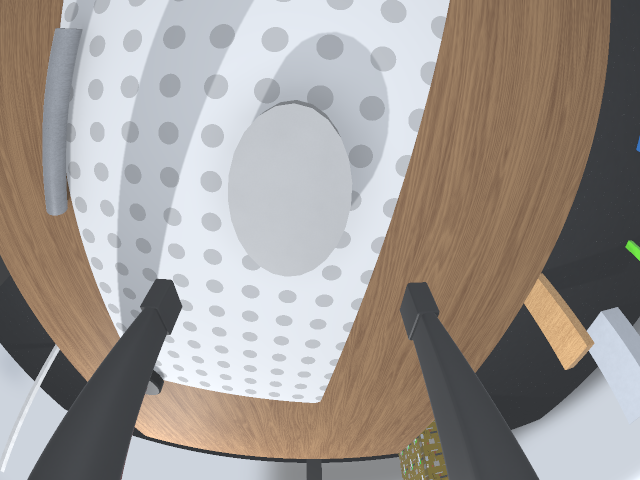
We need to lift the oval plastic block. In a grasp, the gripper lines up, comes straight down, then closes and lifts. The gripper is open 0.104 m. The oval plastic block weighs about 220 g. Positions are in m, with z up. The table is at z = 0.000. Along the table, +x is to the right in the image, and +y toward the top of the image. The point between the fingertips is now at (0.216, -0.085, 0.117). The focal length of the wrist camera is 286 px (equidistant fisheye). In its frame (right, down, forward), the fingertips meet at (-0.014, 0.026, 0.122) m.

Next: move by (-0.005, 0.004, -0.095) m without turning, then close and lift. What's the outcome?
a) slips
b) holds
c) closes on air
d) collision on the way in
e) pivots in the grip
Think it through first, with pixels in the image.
Open fingertips: (219, 199) and (362, 200)
Their height above the table: 0.022 m
Way in: clear.
The fingers overlap it by 0.004 m from their tips.
Width at the pads: 0.086 m
Once gripped, the pads press on it head-on.
Weight: about 220 g
Center of mass: (290, 194), 0.001 m horizontally from the middle of where it's gripped
The pads can hold that.
Answer: b

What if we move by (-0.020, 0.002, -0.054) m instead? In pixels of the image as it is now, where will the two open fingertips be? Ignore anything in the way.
(181, 230) and (348, 231)

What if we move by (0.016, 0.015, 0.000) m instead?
(201, 269) and (443, 269)

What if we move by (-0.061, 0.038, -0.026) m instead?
(88, 204) and (266, 197)

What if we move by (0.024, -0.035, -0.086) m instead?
(261, 250) and (396, 251)
